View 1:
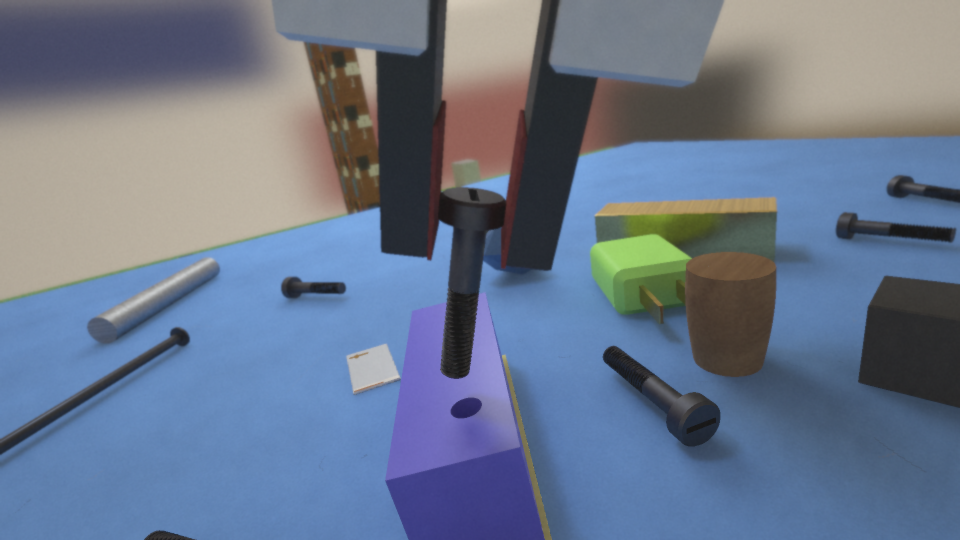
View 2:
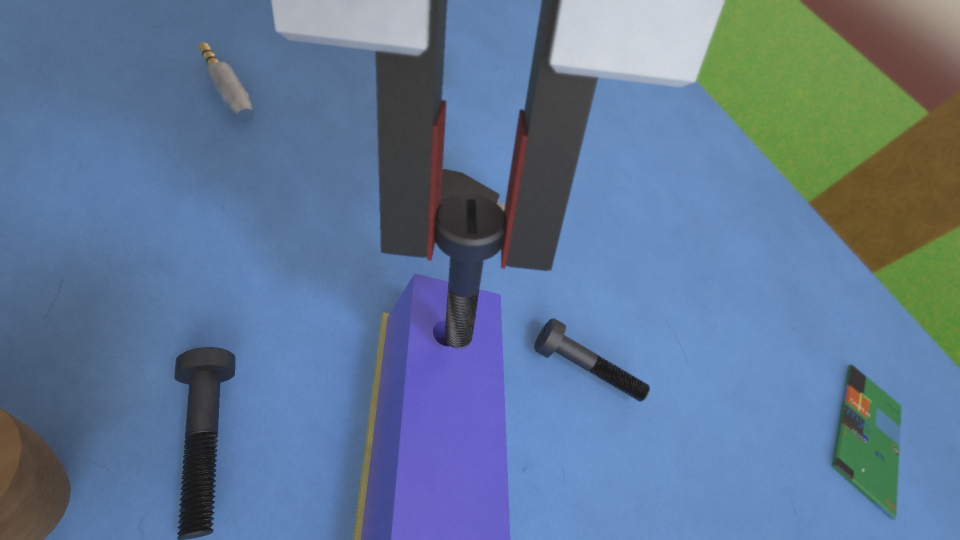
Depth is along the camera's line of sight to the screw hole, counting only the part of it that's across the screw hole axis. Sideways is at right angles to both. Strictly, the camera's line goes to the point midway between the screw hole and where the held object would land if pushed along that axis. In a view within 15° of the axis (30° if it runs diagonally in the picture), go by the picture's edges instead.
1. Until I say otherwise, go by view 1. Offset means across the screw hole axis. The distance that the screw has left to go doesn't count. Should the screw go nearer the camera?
Yes
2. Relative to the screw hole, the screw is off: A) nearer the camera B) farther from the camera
B
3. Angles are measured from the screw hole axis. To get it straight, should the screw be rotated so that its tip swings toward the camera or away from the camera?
Toward the camera
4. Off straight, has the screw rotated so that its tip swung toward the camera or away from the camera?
Away from the camera
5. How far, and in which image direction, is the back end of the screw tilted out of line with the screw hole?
19° to the right
